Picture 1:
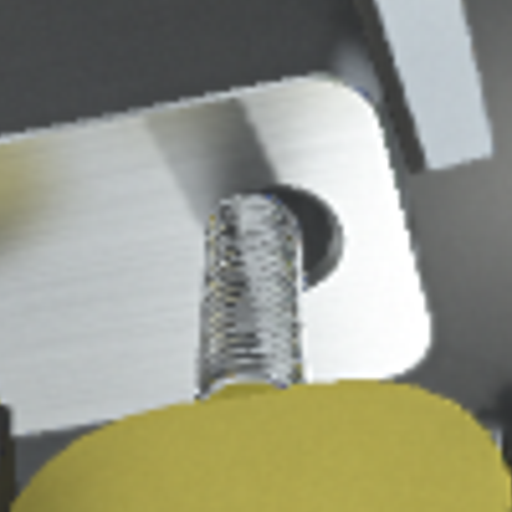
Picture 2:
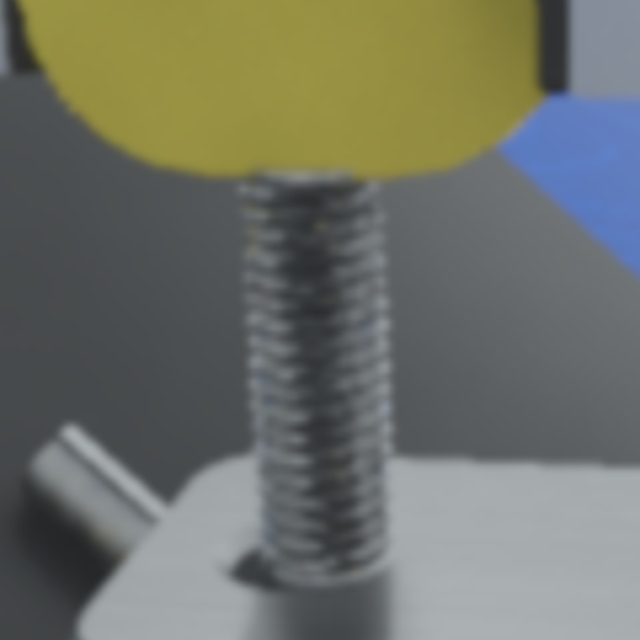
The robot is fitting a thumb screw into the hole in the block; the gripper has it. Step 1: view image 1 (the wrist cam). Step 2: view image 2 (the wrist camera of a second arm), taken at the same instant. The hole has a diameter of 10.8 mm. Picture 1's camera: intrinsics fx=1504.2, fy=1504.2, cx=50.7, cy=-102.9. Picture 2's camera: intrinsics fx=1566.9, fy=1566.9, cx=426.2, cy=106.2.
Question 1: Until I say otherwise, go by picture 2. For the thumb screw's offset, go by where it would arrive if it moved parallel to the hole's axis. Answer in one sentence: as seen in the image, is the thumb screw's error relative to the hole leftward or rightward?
Its error is rightward.
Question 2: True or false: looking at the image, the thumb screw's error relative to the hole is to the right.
True
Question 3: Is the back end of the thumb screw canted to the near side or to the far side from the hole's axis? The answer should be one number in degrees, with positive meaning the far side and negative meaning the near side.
-0.6
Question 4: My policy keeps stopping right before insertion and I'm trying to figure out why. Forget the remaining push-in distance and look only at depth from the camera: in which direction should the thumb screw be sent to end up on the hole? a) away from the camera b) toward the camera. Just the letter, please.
a
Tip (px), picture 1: (253, 233)
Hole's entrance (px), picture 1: (279, 240)
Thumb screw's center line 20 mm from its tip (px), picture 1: (252, 352)
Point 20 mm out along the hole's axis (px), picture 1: (283, 361)
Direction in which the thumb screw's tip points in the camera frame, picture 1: [0.13, -0.33, 0.94]
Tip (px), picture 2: (328, 557)
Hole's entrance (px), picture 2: (302, 551)
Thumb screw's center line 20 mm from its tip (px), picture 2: (316, 295)
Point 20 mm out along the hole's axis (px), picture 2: (290, 293)
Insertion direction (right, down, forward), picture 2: [0.03, 0.99, 0.16]
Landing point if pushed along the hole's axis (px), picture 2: (328, 562)
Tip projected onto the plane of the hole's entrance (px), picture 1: (253, 231)
